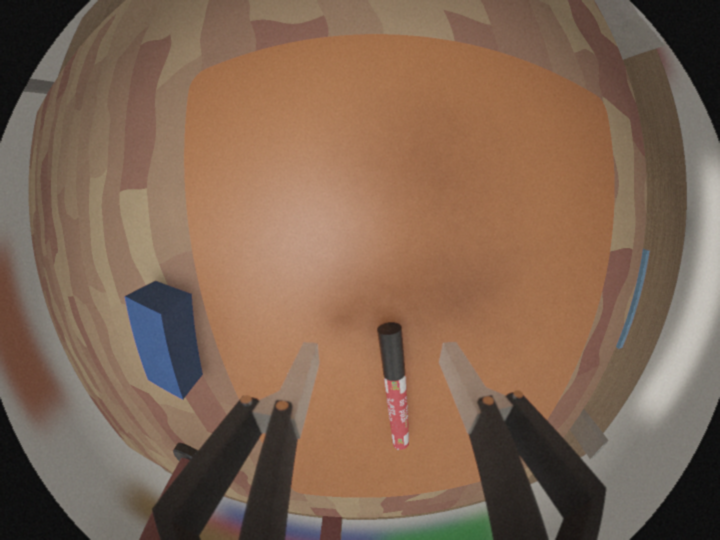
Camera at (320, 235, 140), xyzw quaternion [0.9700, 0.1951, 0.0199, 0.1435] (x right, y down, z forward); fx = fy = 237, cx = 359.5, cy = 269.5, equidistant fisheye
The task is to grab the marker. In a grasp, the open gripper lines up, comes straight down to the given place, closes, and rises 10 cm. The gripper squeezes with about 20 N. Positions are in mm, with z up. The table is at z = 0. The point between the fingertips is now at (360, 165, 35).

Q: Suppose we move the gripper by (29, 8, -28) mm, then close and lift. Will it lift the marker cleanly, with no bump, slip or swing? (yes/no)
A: yes
